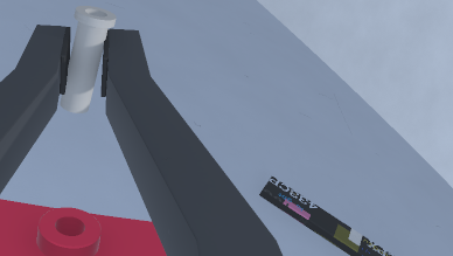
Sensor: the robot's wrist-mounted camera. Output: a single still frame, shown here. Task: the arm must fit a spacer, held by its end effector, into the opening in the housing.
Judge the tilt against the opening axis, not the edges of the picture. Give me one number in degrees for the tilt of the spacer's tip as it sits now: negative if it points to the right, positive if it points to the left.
+5.3°

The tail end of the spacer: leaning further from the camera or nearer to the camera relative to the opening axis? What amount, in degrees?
further, 4.1°

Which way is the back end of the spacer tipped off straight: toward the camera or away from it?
The back end is tipped away from the camera.

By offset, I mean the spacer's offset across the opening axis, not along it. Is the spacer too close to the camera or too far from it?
Too far

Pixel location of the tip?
[74, 106]

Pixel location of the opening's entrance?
[70, 226]

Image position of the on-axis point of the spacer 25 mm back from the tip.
[95, 14]

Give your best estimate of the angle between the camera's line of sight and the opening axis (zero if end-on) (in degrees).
49.8°

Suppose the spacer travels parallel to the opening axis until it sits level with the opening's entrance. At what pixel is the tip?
[59, 217]
